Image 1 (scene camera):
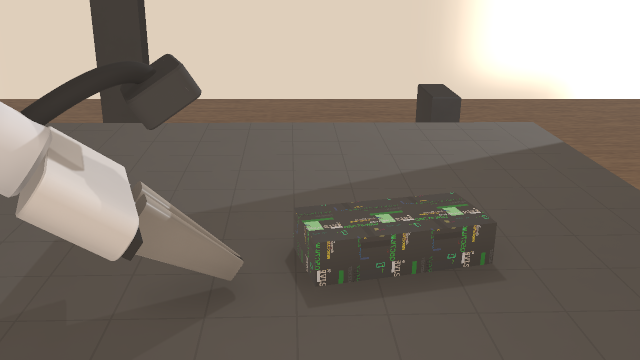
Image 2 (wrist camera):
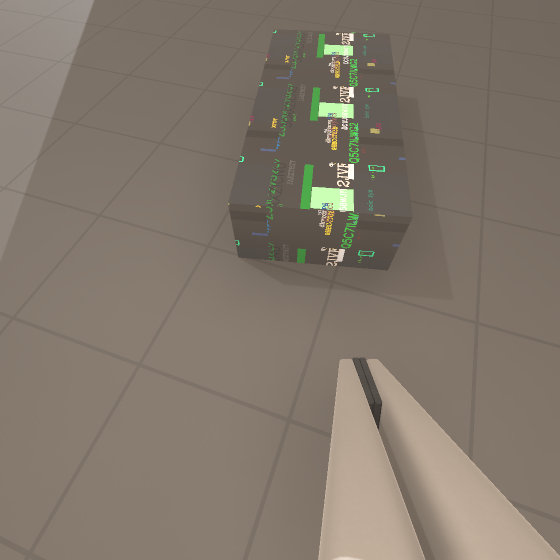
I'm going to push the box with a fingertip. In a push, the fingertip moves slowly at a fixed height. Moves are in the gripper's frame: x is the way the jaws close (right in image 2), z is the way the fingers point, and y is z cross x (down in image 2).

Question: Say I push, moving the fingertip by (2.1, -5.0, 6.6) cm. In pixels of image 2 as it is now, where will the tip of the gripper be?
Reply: (384, 197)

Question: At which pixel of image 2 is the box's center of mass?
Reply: (322, 132)

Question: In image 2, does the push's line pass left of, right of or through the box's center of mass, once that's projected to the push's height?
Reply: Right of it

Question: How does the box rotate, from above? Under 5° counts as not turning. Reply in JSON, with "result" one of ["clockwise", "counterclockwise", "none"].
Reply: {"result": "counterclockwise"}
